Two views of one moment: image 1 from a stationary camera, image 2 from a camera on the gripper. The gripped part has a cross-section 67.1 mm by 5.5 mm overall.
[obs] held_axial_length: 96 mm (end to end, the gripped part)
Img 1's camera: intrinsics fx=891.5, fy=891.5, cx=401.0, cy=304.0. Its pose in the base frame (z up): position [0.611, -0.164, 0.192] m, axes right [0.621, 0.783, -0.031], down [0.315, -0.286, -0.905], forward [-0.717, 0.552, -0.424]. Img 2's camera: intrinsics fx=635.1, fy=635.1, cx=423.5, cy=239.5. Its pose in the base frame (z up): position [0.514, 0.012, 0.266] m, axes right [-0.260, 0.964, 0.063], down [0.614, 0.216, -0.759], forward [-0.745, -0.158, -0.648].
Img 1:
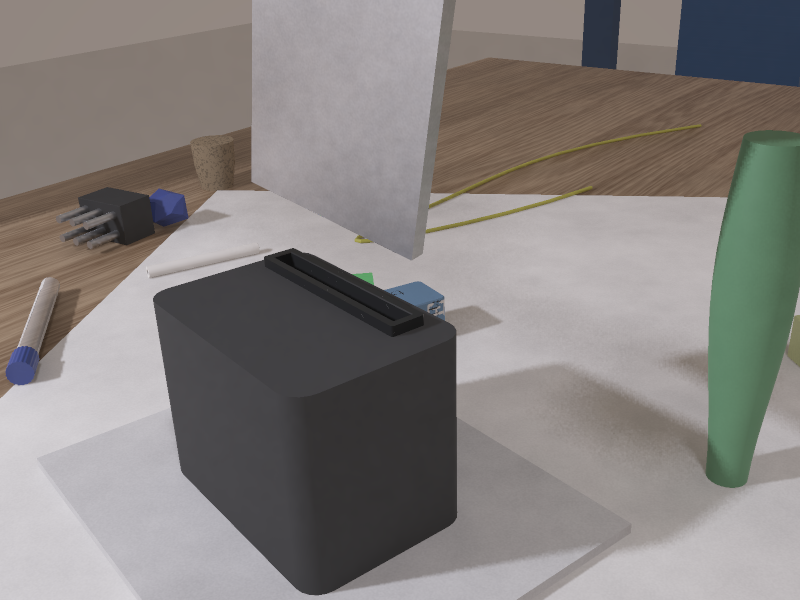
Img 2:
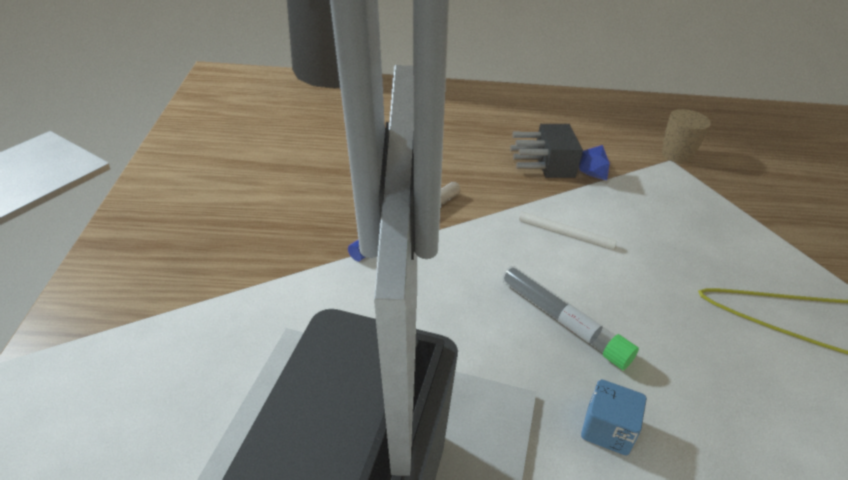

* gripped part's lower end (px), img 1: [332, 216]
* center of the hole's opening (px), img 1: [337, 283]
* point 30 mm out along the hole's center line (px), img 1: [331, 195]
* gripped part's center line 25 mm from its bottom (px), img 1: [337, 143]
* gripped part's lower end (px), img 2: [405, 371]
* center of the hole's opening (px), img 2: [402, 412]
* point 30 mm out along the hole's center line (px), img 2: [406, 358]
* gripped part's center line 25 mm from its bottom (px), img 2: [404, 333]
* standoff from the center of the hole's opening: 23.0 mm
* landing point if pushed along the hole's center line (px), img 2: [402, 412]
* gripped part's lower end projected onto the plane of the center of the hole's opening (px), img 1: [337, 283]
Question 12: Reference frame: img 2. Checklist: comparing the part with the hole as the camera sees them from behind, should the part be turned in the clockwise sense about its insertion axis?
Yes
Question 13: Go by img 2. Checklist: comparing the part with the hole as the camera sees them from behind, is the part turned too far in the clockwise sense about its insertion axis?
No
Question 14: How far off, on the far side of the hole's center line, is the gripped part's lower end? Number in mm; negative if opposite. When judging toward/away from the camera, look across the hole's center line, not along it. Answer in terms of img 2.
0.1
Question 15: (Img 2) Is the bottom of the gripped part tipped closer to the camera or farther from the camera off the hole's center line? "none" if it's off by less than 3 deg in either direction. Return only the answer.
farther
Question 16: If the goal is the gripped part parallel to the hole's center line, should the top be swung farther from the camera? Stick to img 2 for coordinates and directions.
yes
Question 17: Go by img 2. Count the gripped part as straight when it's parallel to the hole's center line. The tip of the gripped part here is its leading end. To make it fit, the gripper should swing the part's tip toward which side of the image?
Left
